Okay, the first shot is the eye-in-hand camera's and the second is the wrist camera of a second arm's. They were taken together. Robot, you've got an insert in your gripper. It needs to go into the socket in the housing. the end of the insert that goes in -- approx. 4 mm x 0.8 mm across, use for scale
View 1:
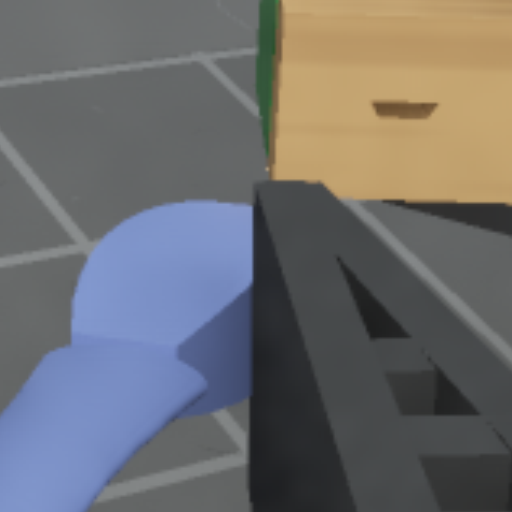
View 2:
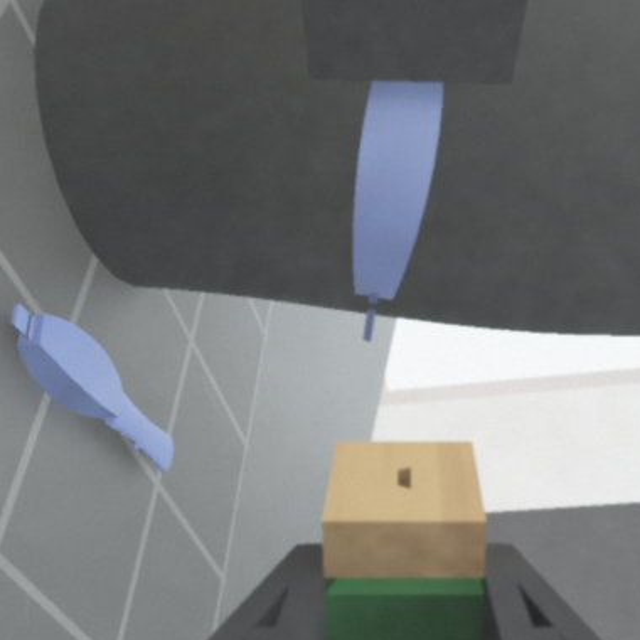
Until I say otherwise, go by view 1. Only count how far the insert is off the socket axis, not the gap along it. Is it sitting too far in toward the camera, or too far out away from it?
Too far out away from it
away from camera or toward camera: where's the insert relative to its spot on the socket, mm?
away from camera, 1 mm
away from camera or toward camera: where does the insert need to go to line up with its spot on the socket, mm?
toward camera, 1 mm
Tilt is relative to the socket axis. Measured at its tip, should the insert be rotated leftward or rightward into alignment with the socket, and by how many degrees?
Leftward, 14°
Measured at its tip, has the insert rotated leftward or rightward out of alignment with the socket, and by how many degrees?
Rightward, 14°
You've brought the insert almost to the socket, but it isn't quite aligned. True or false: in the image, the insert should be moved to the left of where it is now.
False
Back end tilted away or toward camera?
toward
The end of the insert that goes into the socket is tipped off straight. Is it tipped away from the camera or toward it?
away
